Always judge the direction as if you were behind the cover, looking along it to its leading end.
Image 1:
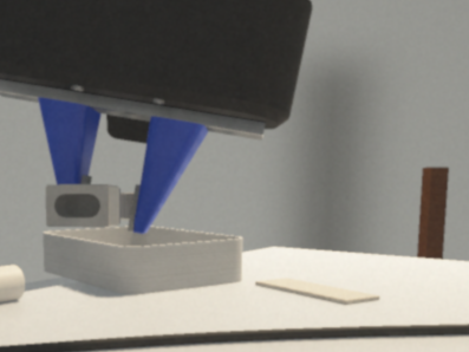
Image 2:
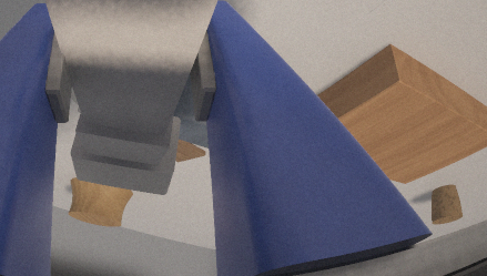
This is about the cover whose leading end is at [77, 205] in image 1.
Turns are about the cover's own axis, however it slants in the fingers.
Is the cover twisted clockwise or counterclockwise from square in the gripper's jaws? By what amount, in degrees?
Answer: clockwise, 10°
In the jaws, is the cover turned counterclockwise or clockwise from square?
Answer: clockwise
